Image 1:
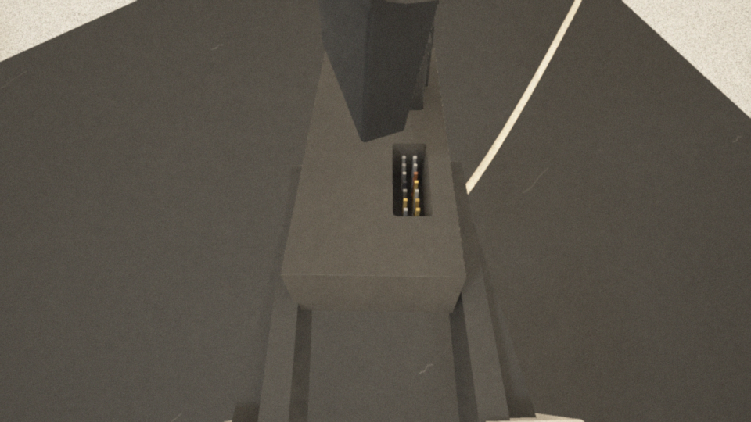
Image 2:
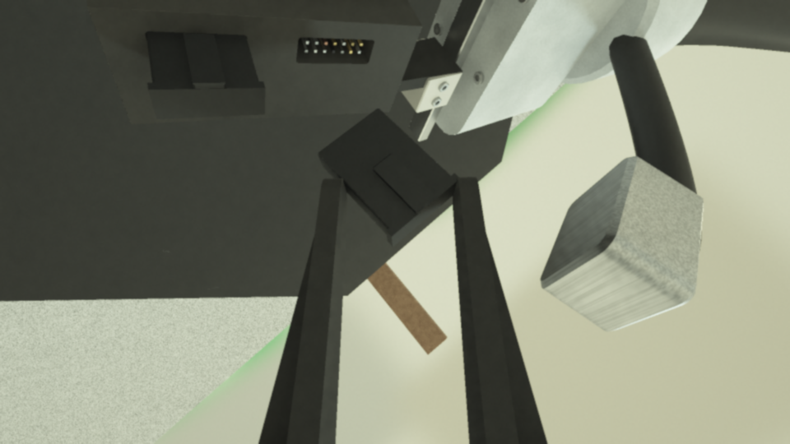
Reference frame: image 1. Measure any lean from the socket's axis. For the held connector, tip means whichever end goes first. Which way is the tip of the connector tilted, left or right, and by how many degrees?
Left, 4.9 degrees
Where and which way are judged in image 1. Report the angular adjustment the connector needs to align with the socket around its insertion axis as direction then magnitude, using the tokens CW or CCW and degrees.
CW 22.1
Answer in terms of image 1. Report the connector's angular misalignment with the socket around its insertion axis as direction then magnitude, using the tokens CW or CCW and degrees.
CCW 22.1
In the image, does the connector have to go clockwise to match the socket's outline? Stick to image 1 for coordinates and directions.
Yes.
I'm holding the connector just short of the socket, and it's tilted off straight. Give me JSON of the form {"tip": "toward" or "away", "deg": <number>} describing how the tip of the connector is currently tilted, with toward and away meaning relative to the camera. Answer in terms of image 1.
{"tip": "away", "deg": 21.2}
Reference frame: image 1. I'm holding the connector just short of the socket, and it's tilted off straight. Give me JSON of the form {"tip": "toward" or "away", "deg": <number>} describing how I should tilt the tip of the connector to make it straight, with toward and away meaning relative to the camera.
{"tip": "toward", "deg": 21.2}
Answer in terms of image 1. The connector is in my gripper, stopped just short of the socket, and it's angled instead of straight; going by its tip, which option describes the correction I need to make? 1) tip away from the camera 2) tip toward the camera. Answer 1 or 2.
2
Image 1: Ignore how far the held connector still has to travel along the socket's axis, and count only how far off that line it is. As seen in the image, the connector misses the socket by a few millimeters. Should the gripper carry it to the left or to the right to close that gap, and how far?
To the right, 9 mm
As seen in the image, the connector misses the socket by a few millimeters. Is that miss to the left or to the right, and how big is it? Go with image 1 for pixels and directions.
To the left, 9 mm
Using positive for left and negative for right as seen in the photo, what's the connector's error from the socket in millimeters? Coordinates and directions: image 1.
+9 mm
